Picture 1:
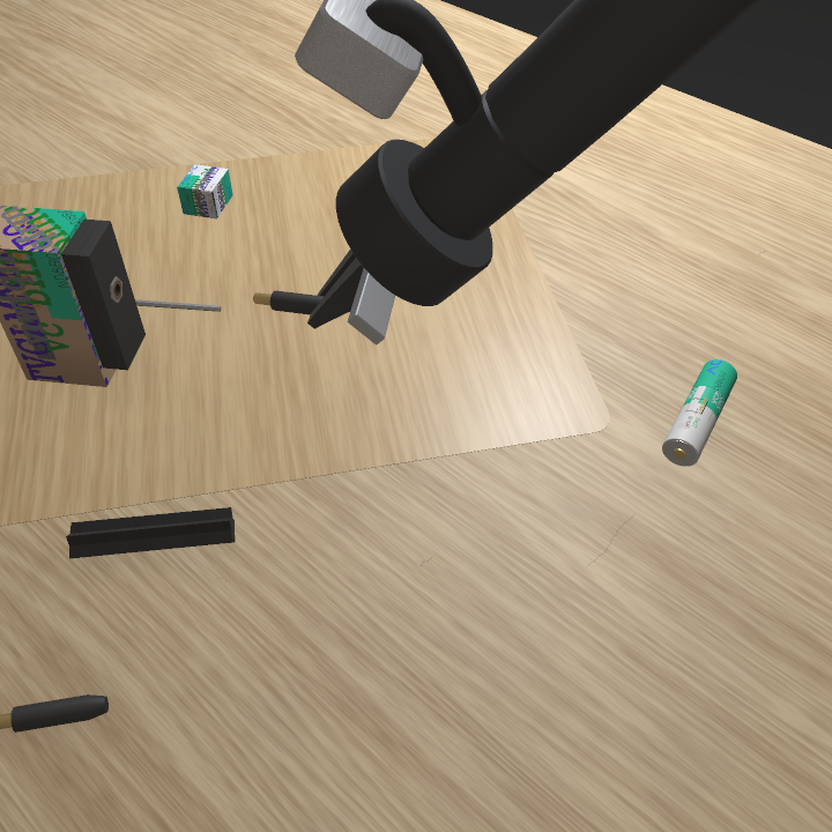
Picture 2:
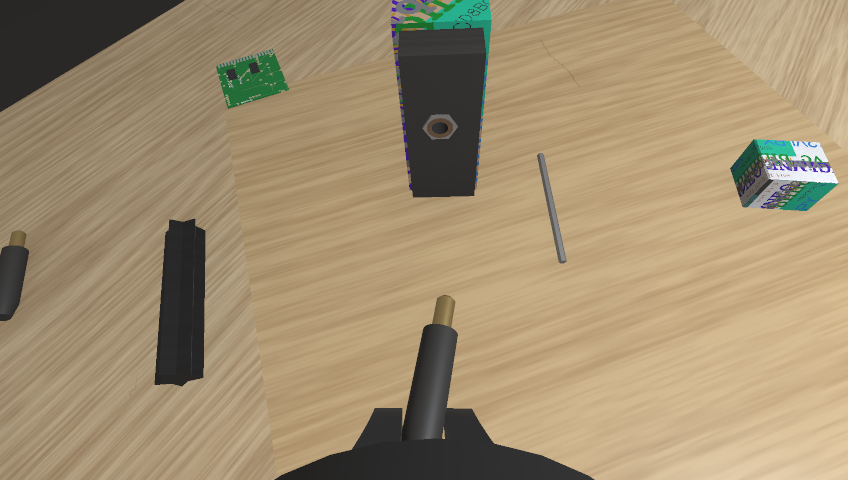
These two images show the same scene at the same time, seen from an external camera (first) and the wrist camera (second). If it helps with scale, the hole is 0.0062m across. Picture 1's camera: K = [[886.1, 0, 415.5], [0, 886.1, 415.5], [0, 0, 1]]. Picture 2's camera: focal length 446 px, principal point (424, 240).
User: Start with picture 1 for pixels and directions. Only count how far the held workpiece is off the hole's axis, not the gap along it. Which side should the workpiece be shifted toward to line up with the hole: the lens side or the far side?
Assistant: the far side

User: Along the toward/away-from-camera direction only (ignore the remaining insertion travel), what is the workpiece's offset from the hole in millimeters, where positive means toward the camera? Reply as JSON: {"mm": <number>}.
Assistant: {"mm": 0.6}

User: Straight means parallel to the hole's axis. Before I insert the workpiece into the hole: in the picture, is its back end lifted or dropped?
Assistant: Dropped

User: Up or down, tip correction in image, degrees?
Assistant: Down 2°

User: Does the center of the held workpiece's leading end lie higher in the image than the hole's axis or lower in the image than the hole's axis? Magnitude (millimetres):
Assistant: Higher, 1.7 mm

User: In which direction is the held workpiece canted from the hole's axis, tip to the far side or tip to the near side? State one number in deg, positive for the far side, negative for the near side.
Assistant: 12

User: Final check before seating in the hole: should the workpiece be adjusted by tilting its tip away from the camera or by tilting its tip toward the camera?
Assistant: It should be adjusted by tilting its tip 12° toward the camera.

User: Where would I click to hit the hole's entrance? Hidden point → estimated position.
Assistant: (117, 289)

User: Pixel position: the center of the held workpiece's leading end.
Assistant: (254, 298)

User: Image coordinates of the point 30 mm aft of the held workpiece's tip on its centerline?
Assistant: (309, 304)

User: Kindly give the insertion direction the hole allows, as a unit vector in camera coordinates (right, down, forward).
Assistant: [-0.99, -0.09, 0.09]

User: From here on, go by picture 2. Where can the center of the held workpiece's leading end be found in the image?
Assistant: (446, 298)

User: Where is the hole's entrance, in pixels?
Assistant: (440, 128)

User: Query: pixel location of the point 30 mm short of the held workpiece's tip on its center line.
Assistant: (428, 400)

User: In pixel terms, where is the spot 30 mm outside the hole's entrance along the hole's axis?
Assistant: (441, 190)

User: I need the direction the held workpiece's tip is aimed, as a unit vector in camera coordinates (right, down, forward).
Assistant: [0.19, -0.78, 0.60]

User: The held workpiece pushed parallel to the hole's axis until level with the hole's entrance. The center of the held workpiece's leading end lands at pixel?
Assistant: (441, 124)

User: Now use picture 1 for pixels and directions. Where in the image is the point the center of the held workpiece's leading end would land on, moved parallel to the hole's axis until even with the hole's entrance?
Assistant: (117, 286)

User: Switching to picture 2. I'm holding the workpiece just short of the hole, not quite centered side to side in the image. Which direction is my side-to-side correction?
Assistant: Leftward.

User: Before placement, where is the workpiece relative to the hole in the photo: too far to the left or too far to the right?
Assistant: It's too far to the right.
